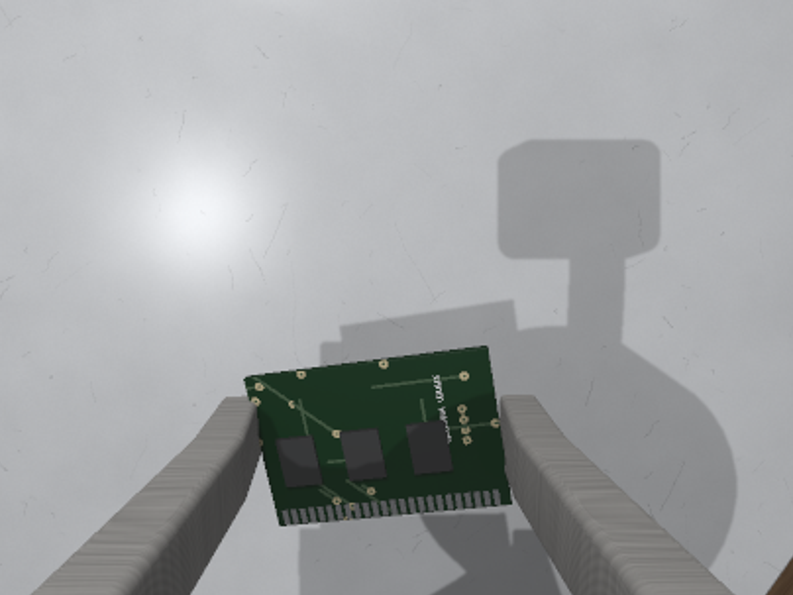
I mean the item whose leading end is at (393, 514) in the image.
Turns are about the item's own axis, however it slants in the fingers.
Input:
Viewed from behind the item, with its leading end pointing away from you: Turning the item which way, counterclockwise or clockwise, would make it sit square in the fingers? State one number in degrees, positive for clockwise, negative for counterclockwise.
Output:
-7
